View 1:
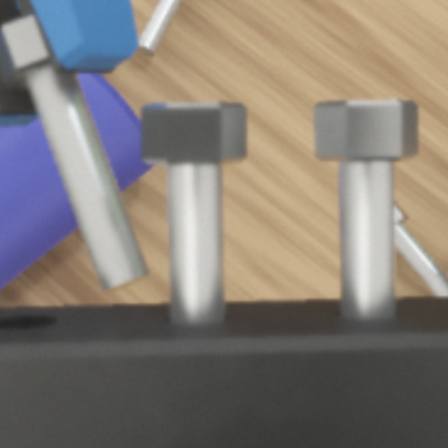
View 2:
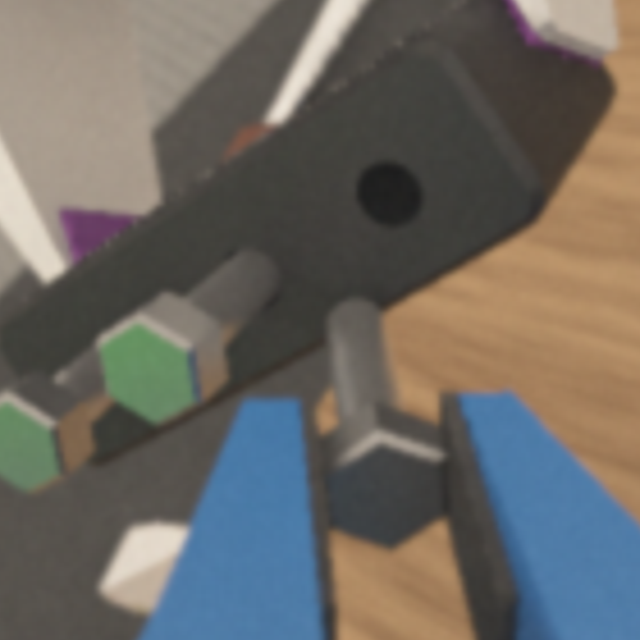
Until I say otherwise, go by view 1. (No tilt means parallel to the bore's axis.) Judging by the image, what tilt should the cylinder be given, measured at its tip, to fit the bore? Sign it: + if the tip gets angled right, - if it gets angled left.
-18°

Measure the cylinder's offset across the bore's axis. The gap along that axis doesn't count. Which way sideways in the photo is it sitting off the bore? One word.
right

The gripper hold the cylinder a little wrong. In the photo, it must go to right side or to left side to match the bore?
Left side

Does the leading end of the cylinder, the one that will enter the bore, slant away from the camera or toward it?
toward

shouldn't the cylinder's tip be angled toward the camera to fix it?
no

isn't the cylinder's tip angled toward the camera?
yes

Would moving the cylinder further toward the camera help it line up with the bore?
Yes

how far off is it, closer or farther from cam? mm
farther, 7 mm
